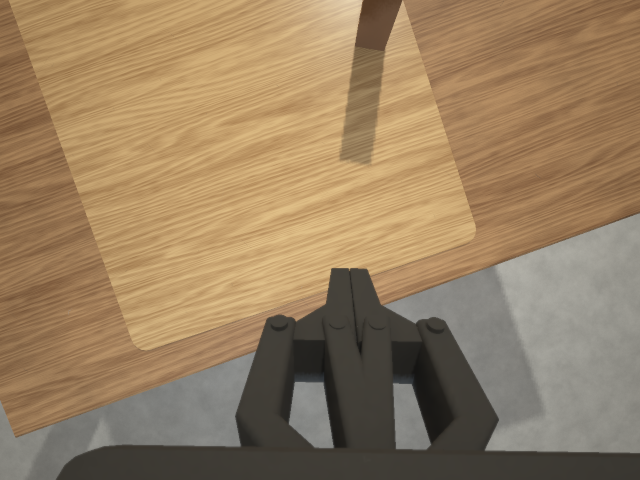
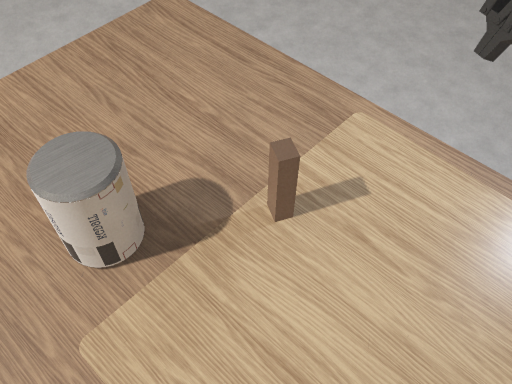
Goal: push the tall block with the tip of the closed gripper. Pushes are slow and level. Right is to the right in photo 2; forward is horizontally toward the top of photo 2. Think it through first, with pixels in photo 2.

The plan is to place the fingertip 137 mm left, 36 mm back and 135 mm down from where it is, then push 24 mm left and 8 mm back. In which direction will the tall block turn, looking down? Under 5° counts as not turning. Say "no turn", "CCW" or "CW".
Center of mass: [282, 182]
Path: [306, 190] to [282, 196]
Looking along the push, its line passes 6 mm right of the center of mass.
Pushing on the right turns it counterclockwise.
Answer: CCW
